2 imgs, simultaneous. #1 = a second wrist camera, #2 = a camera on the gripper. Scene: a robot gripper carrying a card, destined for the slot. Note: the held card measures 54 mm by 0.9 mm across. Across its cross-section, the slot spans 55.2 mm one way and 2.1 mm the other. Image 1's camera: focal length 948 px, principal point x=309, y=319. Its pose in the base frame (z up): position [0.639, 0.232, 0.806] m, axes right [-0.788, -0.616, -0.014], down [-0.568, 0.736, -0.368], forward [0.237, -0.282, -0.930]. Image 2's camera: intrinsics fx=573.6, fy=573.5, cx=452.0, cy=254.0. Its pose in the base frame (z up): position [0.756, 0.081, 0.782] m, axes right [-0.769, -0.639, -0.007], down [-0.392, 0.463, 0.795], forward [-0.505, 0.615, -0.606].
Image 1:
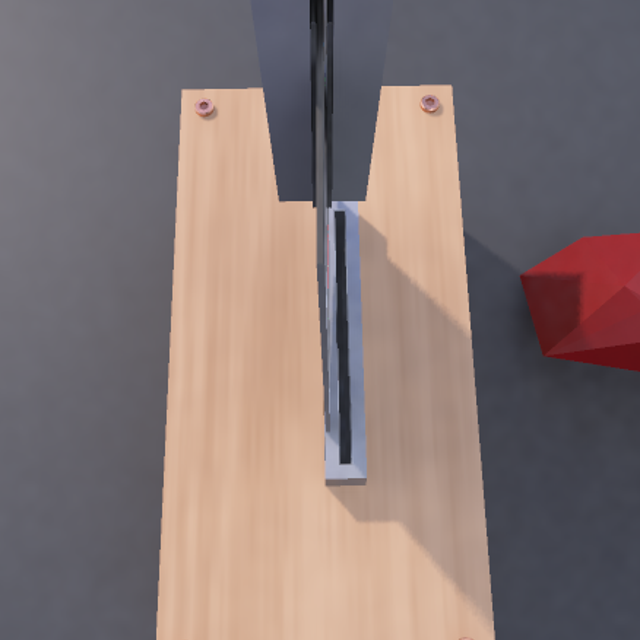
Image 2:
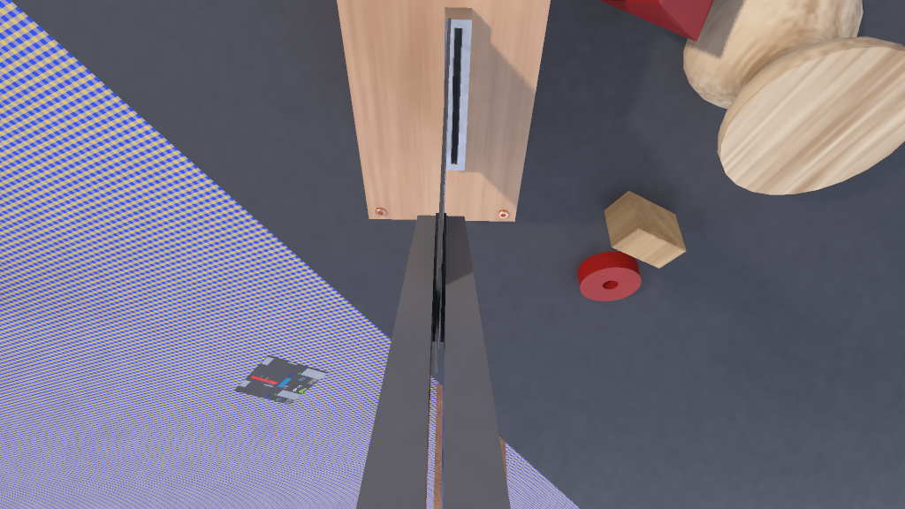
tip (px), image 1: x=327, y=302
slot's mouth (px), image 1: x=342, y=330
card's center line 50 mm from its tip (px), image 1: x=324, y=192
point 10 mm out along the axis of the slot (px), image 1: x=343, y=311
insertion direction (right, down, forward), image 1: [0.01, 0.37, 0.93]
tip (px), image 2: x=447, y=92
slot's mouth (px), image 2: x=456, y=104
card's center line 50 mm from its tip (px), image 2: x=442, y=212
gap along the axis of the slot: 1 mm
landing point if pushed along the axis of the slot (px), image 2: x=447, y=90
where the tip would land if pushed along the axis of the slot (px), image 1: x=327, y=305

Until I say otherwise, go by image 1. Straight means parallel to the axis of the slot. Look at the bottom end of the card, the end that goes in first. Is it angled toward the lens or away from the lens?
away

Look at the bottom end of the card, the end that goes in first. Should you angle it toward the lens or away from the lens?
toward

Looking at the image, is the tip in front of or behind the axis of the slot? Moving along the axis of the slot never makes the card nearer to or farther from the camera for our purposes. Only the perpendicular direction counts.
behind

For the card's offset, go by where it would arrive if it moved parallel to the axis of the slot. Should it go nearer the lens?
Yes

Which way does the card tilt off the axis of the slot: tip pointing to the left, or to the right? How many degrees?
right, 0.7°

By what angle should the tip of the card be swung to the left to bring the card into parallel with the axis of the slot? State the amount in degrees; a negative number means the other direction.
0.7

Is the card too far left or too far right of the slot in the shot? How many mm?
Left, 3 mm

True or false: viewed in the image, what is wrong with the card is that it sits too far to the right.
False

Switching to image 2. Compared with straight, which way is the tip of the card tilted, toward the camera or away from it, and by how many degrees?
Toward the camera, 2.5°

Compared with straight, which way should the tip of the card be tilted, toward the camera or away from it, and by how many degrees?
Away from the camera, 2.5°
